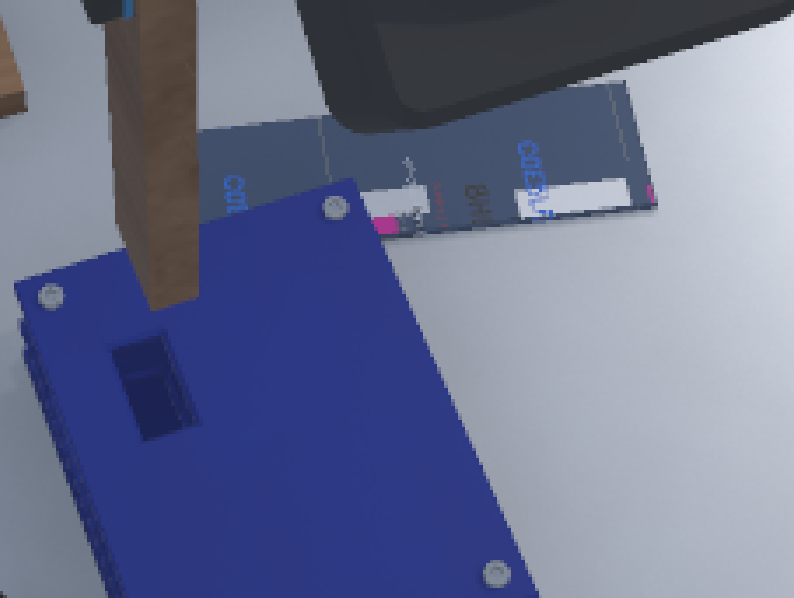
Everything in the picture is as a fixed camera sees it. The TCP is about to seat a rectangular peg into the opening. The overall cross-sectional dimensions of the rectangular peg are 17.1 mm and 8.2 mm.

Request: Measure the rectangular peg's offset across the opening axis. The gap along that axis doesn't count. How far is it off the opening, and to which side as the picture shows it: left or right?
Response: 1.8 mm to the right

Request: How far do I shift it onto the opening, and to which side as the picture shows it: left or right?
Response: 1.8 mm to the left
